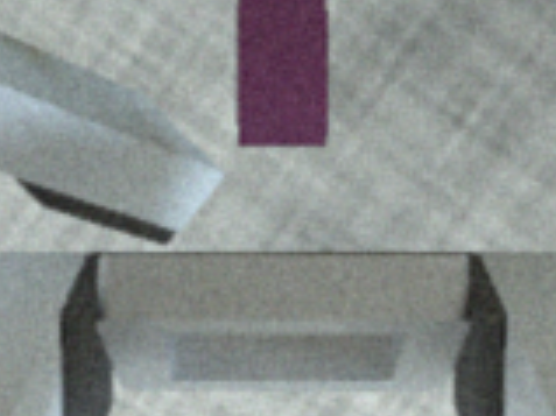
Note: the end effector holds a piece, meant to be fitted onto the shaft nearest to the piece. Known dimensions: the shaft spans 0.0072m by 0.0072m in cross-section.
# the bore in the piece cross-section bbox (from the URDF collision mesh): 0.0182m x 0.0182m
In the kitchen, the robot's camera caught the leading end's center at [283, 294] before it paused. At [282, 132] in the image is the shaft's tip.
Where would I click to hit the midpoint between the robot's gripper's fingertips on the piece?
[283, 327]
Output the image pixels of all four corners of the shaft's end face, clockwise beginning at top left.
[236, 118], [329, 118], [327, 146], [238, 146]
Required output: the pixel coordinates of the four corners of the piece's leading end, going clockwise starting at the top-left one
[96, 251], [470, 251], [442, 332], [124, 332]
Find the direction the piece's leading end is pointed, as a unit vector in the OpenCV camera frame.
[0.00, -0.95, 0.32]
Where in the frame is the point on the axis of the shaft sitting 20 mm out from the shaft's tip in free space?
[283, 383]
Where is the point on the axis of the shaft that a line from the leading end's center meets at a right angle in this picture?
[283, 278]
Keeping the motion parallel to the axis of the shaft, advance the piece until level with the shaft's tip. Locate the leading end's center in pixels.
[282, 153]
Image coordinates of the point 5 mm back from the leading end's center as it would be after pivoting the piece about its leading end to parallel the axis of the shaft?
[283, 356]
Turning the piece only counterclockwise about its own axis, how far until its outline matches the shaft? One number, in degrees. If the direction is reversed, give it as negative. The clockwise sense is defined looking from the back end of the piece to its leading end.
0
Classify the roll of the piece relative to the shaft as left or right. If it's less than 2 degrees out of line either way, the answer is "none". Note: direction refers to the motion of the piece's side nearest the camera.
none
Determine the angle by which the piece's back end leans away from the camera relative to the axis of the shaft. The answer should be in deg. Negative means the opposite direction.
0
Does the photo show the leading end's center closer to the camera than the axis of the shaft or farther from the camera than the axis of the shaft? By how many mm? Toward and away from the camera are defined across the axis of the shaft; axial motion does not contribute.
farther, 5.4 mm
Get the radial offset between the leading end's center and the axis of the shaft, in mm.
5.4 mm
